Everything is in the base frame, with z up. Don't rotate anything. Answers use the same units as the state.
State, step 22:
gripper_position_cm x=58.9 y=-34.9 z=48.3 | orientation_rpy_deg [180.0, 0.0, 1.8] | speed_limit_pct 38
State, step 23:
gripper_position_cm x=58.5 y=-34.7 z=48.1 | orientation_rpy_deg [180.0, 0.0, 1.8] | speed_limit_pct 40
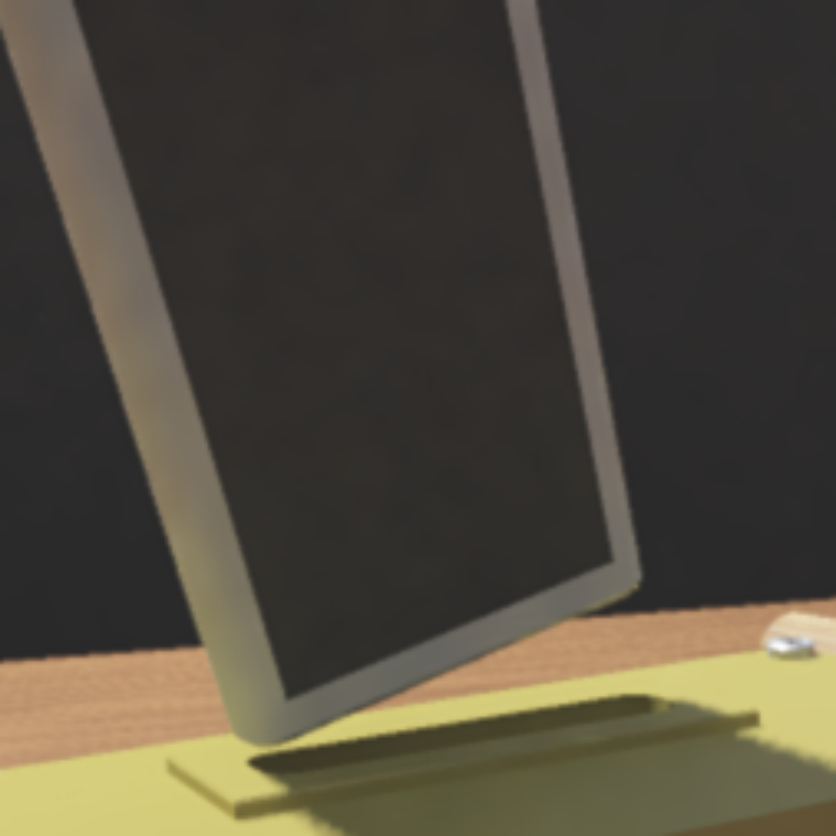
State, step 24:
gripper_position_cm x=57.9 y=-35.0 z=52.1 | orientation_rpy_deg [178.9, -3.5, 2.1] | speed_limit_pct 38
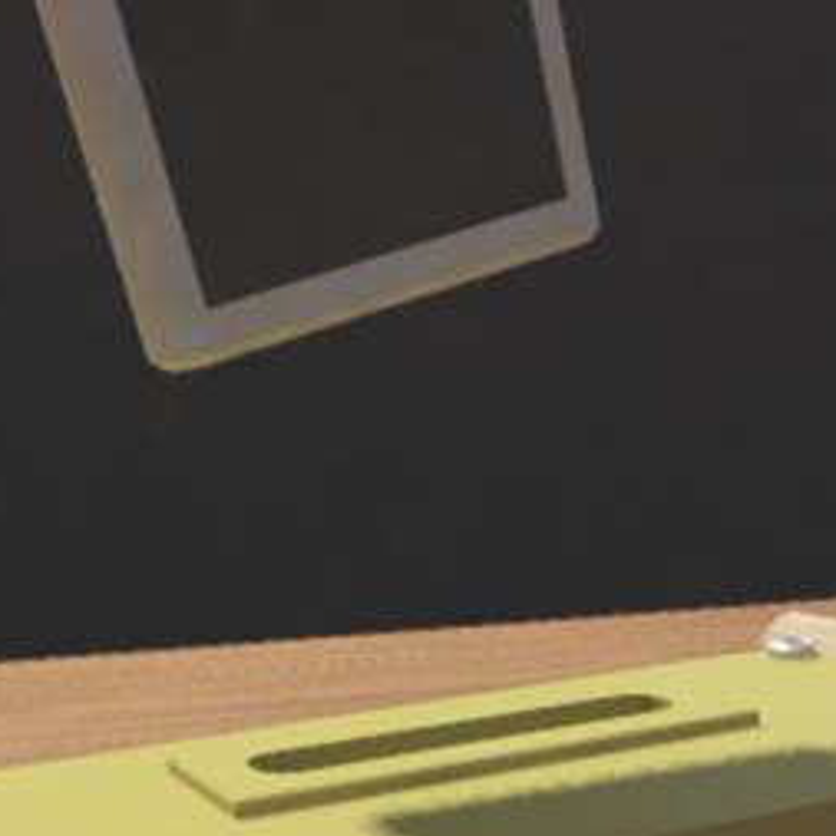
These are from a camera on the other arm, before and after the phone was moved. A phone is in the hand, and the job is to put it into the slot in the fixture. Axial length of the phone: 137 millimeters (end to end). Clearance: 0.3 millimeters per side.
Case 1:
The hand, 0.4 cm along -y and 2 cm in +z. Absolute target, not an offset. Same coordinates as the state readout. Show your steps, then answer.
Now at x=57.9 y=-35.0 z=52.1
Move by x=0.0 y=-0.4 z=2.0
x: 57.9 + 0.0 = 57.9
y: -35.0 - 0.4 = -35.4
z: 52.1 + 2.0 = 54.1
Answer: x=57.9 y=-35.4 z=54.1
